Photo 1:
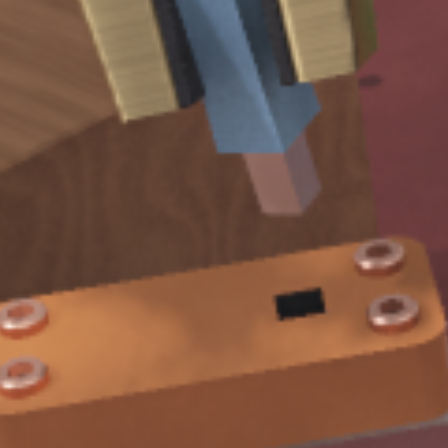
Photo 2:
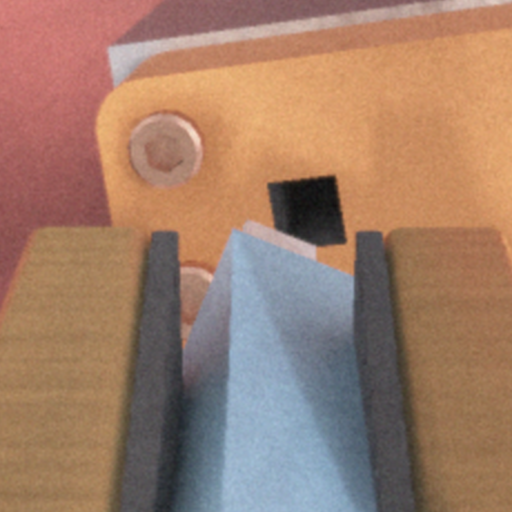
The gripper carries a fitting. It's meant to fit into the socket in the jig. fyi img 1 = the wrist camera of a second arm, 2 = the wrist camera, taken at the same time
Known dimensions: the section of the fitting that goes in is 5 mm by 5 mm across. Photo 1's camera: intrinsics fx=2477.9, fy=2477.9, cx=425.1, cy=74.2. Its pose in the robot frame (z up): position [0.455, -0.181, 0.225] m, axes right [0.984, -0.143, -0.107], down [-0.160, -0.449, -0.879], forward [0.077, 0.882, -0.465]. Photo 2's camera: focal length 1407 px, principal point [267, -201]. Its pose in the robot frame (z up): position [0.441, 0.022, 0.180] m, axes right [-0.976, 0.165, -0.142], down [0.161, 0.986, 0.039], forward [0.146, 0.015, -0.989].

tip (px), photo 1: [292, 202]
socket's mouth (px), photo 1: [299, 304]
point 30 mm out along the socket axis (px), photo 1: [263, 69]
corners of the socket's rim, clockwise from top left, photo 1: [273, 295], [321, 287], [326, 312], [278, 321]
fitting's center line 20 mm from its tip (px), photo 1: [241, 43]
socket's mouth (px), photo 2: [307, 213]
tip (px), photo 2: [267, 265]
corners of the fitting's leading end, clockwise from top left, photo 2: [246, 217], [315, 245], [287, 312], [218, 285]
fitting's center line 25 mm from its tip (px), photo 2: [267, 459]
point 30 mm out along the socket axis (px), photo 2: [245, 391]
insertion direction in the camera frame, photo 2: [0.14, -0.04, 0.99]
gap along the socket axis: 14.0 mm
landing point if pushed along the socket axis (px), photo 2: [292, 198]
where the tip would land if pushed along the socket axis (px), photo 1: [308, 308]
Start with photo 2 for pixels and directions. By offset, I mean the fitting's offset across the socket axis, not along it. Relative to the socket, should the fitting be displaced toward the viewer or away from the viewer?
Away from the viewer
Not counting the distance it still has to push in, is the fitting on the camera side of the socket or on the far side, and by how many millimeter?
On the camera side, 0.7 mm.
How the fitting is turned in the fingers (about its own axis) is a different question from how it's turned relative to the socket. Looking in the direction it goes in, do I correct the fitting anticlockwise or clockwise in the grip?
anticlockwise
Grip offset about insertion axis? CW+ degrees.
+22°
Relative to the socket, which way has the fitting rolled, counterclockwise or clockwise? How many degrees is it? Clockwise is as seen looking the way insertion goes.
clockwise, 32 deg
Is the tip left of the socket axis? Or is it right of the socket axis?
left
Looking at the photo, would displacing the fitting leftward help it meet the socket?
No
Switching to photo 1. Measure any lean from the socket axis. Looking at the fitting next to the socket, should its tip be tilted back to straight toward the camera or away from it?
Its tip should be tilted back away from the camera.
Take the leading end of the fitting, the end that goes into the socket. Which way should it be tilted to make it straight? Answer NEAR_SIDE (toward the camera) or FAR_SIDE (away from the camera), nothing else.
FAR_SIDE
